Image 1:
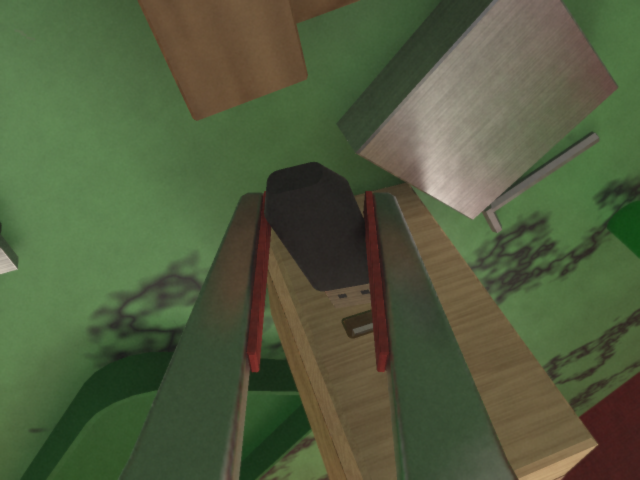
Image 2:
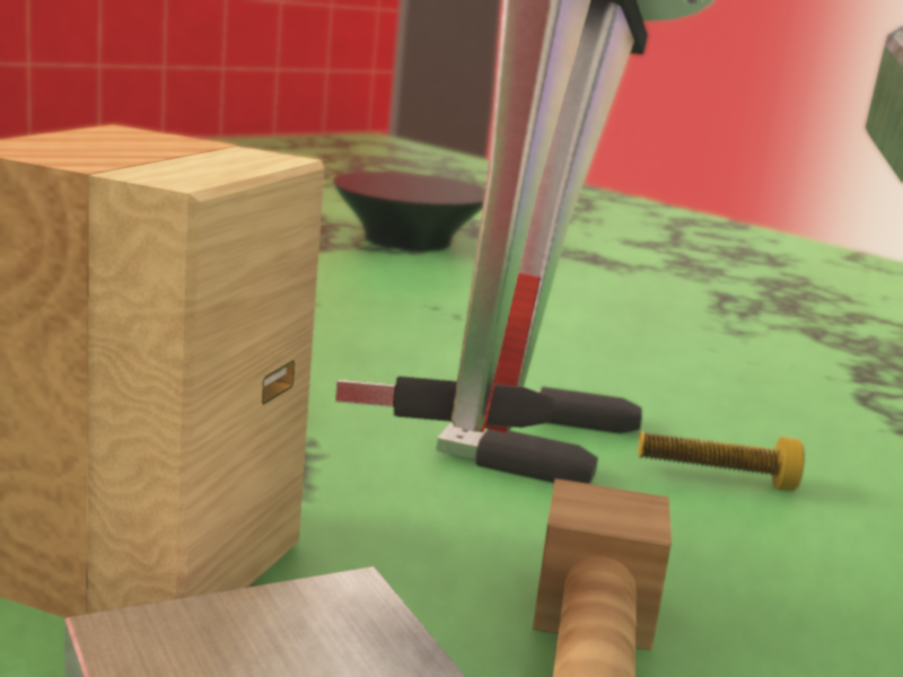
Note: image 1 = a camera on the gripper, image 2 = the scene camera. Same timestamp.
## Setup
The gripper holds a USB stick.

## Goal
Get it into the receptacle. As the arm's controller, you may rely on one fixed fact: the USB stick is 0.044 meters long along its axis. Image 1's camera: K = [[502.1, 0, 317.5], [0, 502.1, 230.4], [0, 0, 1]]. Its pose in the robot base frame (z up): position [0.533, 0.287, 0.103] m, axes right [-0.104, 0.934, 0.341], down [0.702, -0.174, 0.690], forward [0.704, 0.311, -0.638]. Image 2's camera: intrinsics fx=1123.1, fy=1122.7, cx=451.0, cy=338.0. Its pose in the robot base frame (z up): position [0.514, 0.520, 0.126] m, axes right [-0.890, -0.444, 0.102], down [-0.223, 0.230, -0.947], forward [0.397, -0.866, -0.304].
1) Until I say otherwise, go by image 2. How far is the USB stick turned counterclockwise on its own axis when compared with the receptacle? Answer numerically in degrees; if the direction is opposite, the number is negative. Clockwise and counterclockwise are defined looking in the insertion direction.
-20
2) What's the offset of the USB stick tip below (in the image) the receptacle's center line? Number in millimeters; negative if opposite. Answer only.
-1.0
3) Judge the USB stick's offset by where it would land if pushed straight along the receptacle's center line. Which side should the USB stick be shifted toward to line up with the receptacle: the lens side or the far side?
the lens side
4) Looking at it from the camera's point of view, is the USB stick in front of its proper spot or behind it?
behind
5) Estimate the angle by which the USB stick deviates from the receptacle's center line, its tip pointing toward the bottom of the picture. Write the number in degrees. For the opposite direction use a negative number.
+8
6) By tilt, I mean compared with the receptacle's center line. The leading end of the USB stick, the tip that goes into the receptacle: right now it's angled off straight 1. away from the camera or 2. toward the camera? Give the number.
2
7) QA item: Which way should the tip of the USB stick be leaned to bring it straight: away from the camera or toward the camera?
The tip should be leaned 18° away from the camera.
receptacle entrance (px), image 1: (369, 321)
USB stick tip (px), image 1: (359, 296)
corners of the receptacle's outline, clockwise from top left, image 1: (342, 320), (388, 306), (397, 322), (350, 337)
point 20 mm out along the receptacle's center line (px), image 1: (376, 272)
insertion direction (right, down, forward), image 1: [0.00, 0.68, 0.73]
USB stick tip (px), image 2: (338, 390)
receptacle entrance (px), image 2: (278, 381)
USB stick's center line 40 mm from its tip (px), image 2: (529, 407)
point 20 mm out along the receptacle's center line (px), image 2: (365, 402)
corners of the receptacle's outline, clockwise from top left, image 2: (264, 378), (293, 361), (292, 384), (262, 403)
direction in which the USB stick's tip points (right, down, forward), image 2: [-1.00, -0.09, -0.02]
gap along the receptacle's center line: 12.1 mm
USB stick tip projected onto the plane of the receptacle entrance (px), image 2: (286, 378)
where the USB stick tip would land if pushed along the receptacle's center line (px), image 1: (356, 324)
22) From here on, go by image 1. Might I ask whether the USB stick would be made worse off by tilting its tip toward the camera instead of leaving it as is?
No
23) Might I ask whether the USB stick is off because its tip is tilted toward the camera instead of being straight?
No
